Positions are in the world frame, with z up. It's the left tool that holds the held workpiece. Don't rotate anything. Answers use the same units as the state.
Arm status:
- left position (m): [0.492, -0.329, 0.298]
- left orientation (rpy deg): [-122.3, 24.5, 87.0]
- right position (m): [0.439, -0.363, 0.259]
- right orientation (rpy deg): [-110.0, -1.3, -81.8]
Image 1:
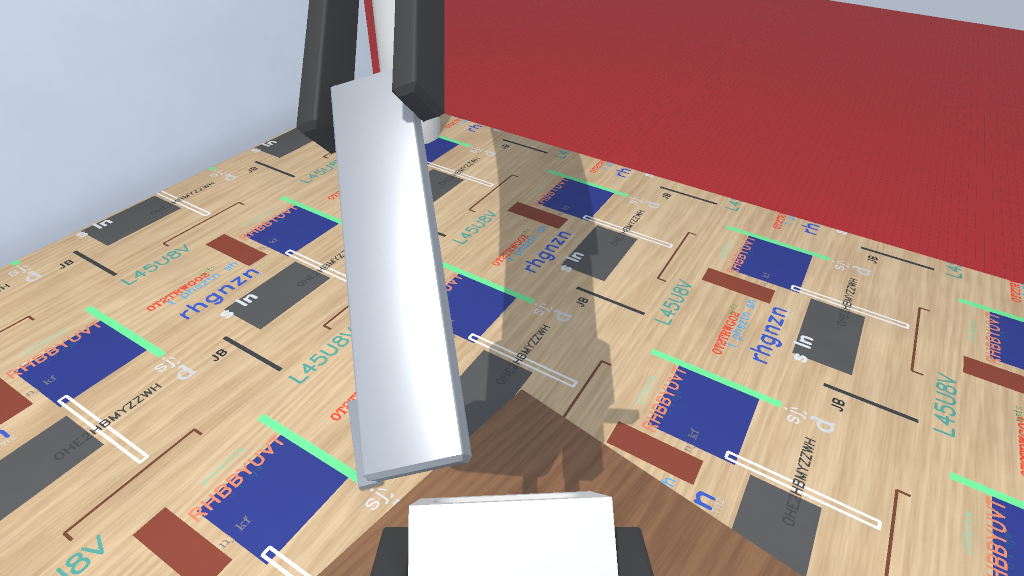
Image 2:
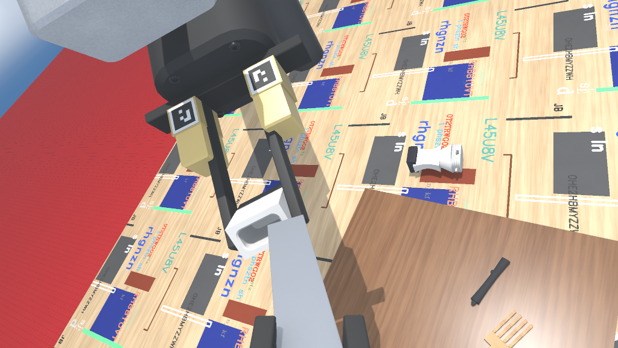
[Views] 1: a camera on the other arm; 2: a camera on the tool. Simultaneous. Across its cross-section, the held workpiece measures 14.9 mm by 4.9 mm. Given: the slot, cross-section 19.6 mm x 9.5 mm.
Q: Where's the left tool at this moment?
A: [0.492, -0.329, 0.298]
